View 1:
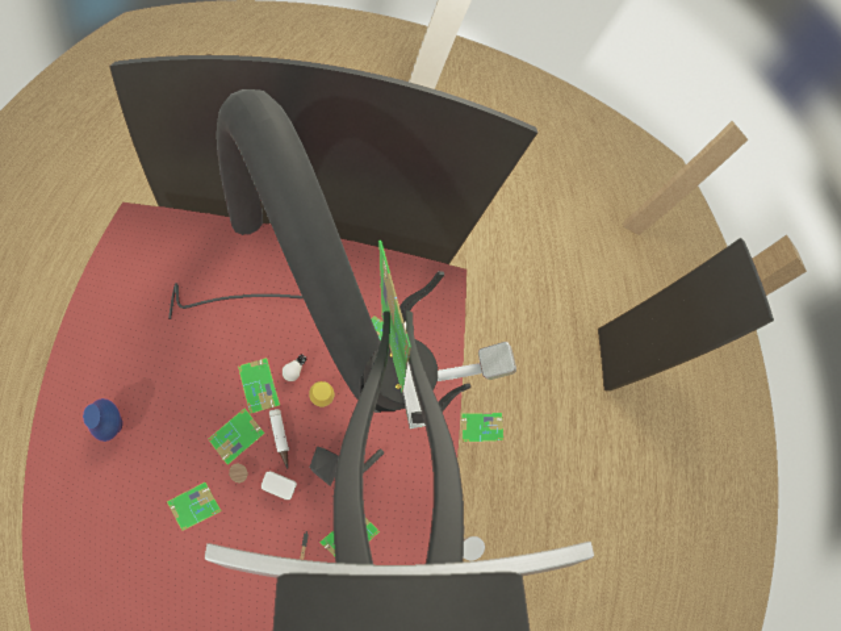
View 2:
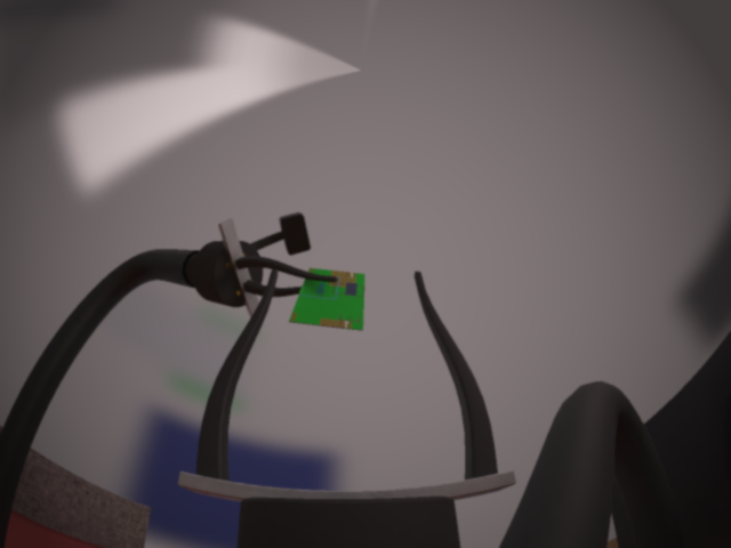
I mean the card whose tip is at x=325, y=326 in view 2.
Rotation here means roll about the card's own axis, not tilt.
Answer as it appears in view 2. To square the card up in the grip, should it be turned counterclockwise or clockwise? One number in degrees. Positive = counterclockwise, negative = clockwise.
15
